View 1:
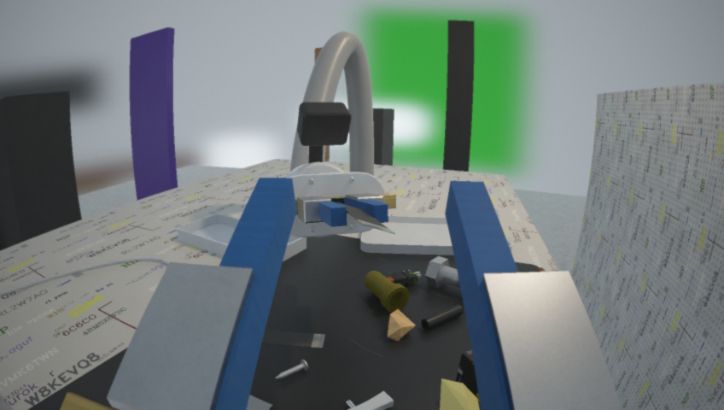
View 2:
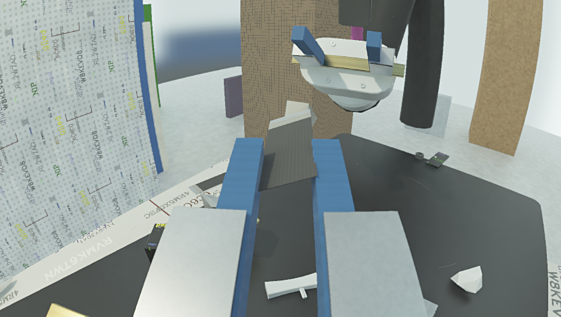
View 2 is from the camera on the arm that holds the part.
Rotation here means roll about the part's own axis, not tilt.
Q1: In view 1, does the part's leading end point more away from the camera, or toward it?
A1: Toward
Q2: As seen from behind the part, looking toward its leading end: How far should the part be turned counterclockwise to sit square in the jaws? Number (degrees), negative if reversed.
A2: -20
